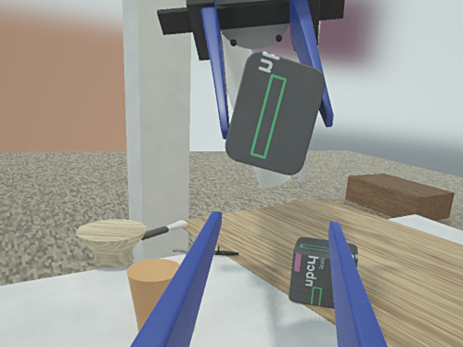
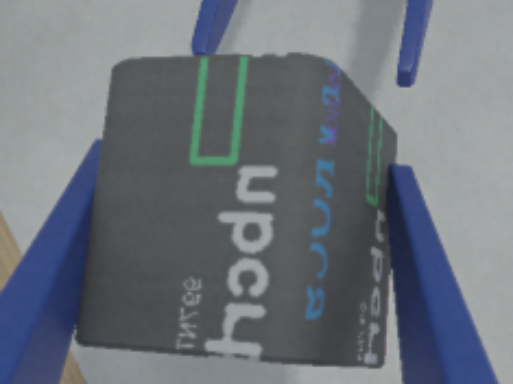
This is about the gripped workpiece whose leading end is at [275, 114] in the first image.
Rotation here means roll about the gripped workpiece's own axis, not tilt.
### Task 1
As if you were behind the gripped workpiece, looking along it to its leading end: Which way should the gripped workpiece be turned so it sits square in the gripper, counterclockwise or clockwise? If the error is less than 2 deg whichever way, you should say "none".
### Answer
clockwise
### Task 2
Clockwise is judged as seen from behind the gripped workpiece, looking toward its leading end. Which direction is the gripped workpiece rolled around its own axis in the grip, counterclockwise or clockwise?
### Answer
counterclockwise
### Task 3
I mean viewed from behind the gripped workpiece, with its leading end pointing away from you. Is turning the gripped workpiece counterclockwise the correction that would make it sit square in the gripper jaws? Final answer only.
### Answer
no
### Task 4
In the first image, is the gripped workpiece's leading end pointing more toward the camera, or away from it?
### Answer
toward
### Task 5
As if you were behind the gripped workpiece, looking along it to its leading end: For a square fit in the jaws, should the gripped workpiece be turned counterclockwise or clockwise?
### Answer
clockwise
